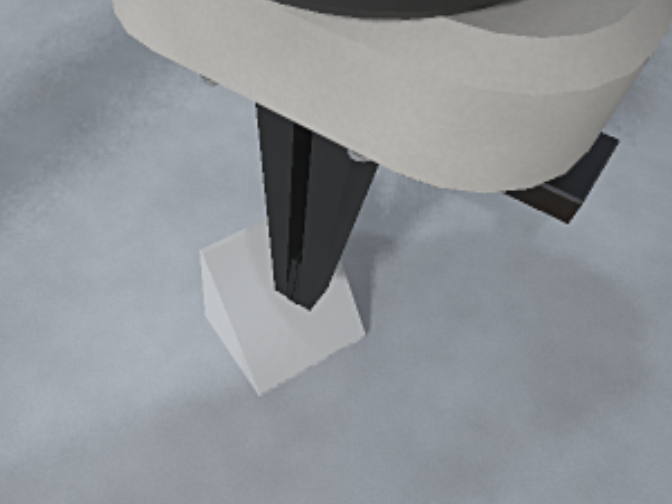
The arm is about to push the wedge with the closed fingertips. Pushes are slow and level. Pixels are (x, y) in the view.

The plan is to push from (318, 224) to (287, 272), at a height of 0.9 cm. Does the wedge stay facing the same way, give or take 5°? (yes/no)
yes
